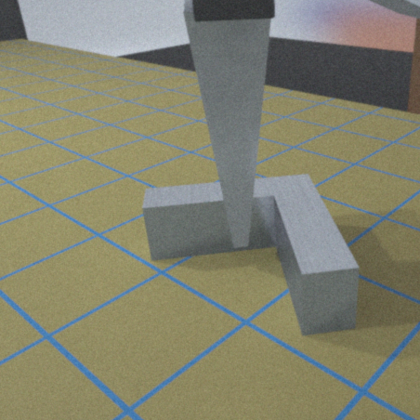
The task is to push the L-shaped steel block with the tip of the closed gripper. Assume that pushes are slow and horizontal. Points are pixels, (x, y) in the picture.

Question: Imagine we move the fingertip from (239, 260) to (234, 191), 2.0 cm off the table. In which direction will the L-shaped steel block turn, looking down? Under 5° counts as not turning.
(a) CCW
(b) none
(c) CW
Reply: c
